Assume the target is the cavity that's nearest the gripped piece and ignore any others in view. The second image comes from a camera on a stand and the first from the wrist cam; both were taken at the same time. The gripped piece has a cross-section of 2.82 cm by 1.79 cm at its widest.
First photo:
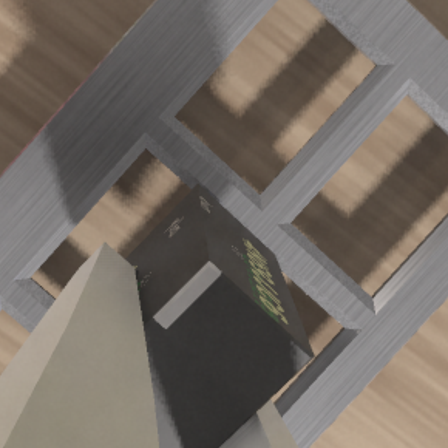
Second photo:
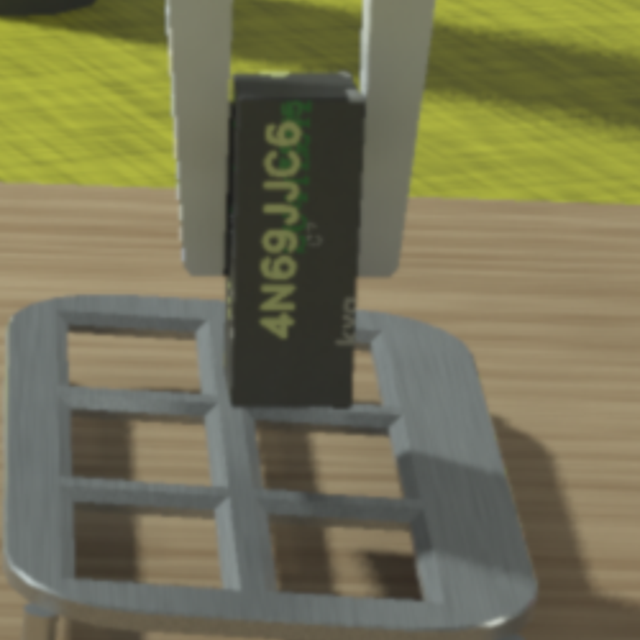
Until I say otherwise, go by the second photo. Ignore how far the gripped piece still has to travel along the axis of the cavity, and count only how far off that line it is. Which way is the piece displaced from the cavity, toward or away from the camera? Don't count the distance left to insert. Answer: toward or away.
toward

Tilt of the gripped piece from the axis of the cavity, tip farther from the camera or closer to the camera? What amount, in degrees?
9 degrees closer

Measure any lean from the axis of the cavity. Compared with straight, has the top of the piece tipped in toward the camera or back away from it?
It has tipped 9 degrees back away from the camera.

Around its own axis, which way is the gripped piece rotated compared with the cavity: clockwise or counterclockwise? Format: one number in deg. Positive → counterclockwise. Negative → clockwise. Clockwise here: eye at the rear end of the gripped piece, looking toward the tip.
-1

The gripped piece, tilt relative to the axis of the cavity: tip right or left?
right

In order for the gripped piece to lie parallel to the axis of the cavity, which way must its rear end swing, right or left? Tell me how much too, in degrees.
4 degrees right
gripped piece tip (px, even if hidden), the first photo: x=178, y=277
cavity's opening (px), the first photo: x=131, y=253
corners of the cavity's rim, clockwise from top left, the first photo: x=146, y=148, x=233, y=227, x=117, y=355, x=29, y=279
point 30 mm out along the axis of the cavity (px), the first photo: x=135, y=278
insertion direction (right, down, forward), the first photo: [-0.06, -0.12, 0.99]
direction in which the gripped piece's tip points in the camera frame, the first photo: [0.00, -0.27, 0.96]
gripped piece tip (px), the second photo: x=286, y=390
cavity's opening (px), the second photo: x=329, y=450
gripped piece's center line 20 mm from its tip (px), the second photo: x=290, y=257
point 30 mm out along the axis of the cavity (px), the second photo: x=350, y=262
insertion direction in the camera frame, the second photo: [-0.05, 0.89, 0.45]
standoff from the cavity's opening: 10.4 mm
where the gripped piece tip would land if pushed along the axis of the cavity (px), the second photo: x=279, y=454
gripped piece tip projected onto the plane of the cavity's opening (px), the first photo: x=174, y=268

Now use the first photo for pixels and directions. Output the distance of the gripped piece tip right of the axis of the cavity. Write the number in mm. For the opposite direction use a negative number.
7.8

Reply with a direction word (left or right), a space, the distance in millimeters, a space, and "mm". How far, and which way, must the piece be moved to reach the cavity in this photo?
left 7.8 mm

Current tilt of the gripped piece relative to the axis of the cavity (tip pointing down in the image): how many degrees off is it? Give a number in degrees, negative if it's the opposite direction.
-9
